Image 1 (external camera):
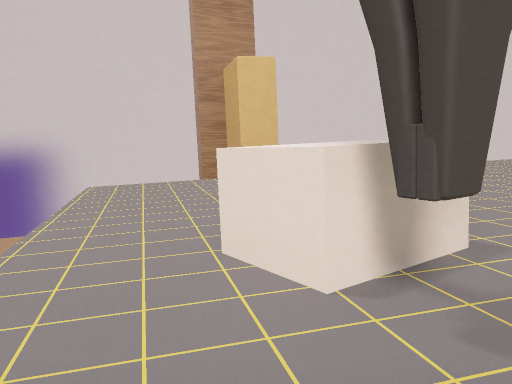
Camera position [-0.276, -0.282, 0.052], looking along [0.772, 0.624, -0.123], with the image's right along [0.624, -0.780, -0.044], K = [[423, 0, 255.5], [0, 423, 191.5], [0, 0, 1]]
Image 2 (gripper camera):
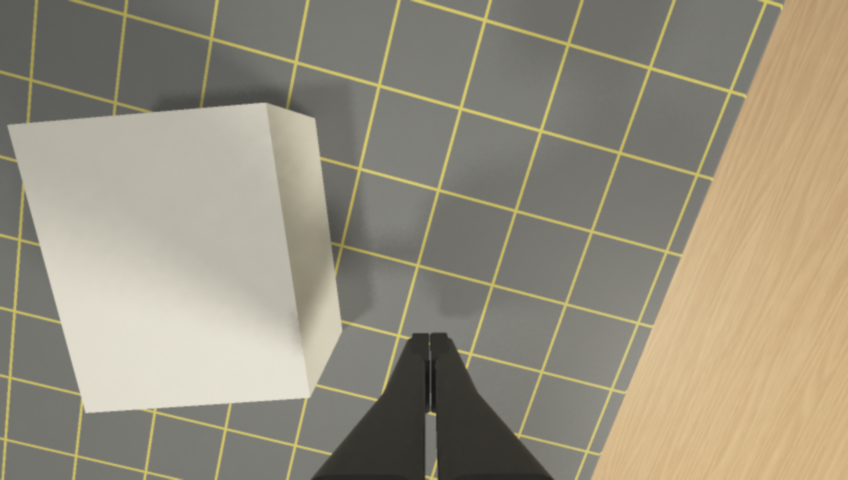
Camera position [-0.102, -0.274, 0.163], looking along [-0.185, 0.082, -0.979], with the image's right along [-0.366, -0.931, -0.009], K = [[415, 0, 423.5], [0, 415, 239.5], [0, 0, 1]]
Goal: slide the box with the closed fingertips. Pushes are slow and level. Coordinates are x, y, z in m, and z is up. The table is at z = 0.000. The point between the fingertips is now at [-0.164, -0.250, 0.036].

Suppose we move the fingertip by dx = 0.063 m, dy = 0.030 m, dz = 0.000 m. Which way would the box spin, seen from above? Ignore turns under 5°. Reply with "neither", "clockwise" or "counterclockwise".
counterclockwise
